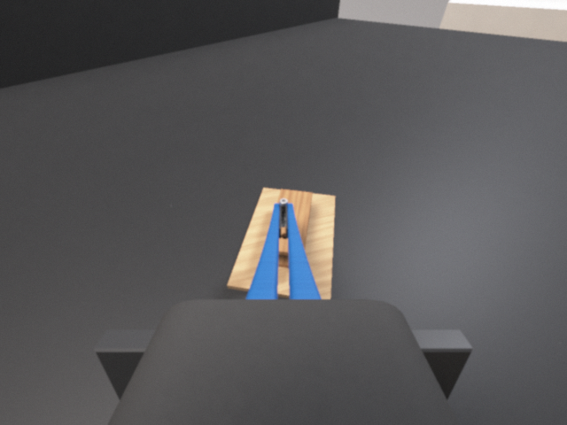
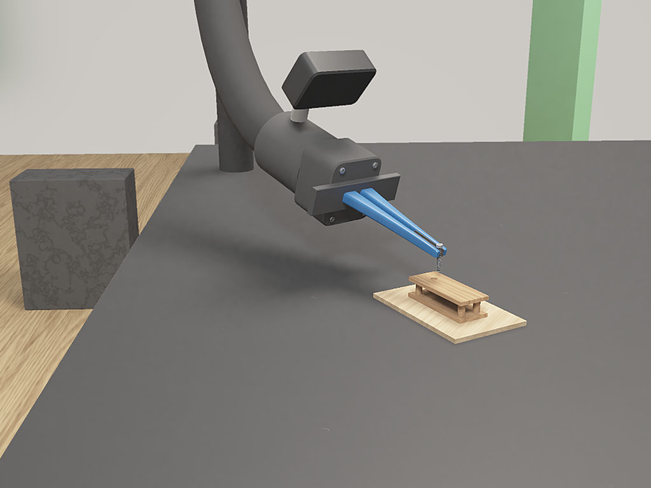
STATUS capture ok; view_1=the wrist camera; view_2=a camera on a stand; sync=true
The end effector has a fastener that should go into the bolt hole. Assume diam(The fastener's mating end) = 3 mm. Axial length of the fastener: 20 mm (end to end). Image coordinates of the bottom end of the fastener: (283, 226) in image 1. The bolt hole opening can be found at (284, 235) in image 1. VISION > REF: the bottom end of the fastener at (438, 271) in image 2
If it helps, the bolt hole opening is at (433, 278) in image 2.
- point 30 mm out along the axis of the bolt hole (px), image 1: (285, 198)
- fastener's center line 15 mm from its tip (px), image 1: (283, 207)
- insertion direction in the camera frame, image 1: [-0.01, 0.73, 0.68]
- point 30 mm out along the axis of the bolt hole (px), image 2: (435, 238)
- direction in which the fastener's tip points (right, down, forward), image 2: [0.00, 0.95, 0.31]
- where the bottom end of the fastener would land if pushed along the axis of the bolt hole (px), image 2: (437, 278)
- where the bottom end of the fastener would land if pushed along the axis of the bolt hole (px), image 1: (283, 232)
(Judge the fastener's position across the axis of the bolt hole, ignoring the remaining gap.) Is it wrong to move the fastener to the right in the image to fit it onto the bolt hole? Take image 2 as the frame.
Yes
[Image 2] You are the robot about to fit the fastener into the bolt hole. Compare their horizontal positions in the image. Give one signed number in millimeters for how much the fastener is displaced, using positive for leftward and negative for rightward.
-2.8 mm
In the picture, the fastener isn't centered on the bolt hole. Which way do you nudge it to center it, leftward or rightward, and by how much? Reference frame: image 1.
Rightward, 1.2 mm
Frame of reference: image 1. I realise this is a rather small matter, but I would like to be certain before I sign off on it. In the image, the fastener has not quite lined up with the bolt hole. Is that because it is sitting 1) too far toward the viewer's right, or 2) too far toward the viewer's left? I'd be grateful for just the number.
2
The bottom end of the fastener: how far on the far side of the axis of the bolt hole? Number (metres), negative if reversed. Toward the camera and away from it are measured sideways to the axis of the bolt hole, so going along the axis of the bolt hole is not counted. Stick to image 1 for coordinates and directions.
0.0028
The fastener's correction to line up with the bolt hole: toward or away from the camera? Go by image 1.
Toward
